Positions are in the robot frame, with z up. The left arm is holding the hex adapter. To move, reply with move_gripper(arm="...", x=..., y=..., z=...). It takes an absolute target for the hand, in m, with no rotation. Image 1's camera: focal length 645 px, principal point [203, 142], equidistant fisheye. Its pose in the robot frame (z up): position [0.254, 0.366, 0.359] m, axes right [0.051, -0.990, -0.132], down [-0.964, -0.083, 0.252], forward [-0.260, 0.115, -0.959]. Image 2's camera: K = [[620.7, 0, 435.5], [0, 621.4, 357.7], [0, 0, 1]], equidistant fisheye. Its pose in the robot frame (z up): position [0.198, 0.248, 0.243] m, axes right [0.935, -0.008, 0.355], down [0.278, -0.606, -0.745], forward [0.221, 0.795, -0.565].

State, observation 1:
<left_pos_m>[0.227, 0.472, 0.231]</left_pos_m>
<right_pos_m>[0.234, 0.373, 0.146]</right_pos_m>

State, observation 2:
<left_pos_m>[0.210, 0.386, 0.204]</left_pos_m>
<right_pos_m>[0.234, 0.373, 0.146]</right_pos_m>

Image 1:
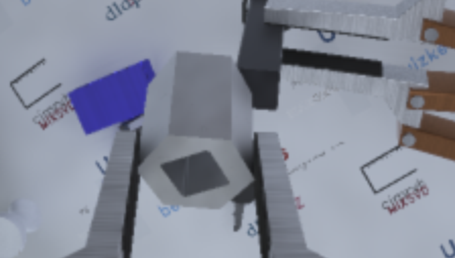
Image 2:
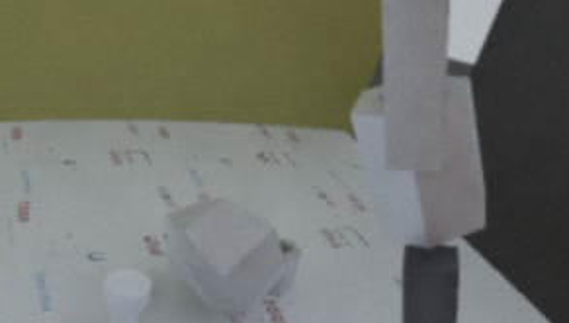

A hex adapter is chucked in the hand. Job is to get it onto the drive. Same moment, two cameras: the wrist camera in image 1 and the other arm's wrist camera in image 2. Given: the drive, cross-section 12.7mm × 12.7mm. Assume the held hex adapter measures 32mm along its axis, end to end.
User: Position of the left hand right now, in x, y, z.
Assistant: [0.210, 0.386, 0.204]

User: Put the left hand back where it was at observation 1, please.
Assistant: move_gripper(arm="left", x=0.227, y=0.472, z=0.231)
